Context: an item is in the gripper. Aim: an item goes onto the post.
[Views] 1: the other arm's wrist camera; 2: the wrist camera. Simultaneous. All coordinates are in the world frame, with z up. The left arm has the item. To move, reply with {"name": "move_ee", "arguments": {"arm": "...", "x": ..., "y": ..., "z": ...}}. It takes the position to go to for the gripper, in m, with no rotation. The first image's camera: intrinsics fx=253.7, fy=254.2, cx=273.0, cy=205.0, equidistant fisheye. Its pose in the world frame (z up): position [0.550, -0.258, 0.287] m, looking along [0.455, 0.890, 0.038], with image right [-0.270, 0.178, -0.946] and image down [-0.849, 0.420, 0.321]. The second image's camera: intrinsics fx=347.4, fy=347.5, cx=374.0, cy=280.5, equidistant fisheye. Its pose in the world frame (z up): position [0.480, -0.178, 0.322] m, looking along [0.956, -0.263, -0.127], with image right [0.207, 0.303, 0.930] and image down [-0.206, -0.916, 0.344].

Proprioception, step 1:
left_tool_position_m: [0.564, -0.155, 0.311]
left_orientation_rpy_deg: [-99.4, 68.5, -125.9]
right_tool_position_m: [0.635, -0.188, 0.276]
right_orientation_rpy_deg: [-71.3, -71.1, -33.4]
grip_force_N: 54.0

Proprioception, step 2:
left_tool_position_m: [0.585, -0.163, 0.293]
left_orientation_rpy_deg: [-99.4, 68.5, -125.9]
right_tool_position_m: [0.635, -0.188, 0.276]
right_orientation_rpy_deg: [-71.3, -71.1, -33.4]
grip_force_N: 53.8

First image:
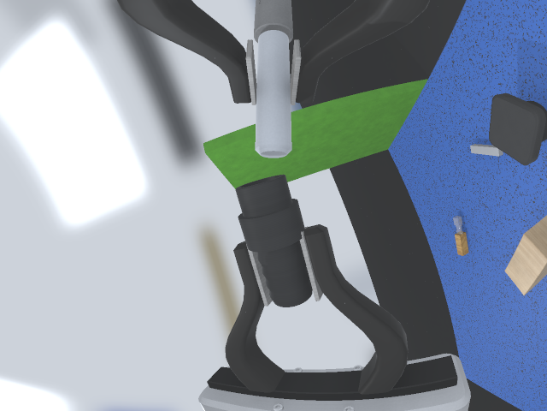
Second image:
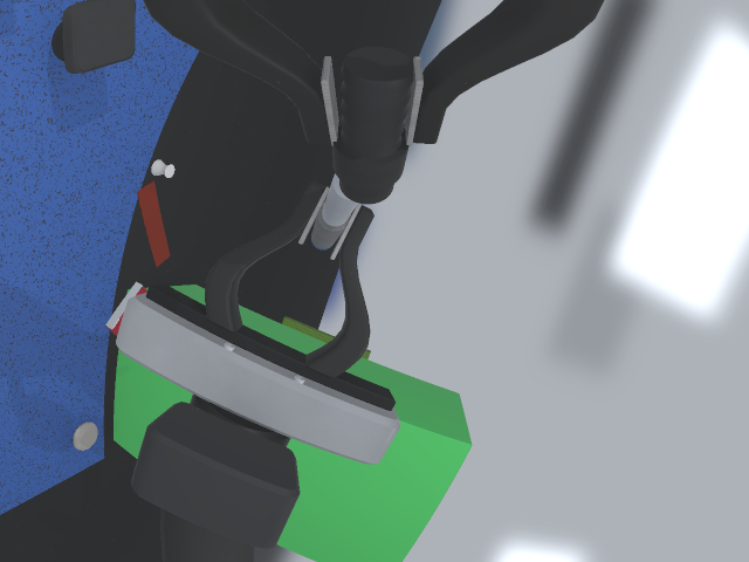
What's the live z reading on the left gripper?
0.293 m
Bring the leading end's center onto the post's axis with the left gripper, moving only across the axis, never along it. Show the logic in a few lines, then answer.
Now at [0.585, -0.163, 0.293]
Move by [-0.001, 0.003, -0.005]
x: 0.585 - 0.001 = 0.584
y: -0.163 + 0.003 = -0.160
z: 0.293 - 0.005 = 0.288
Final answer: {"name": "move_ee", "arguments": {"arm": "left", "x": 0.584, "y": -0.160, "z": 0.288}}
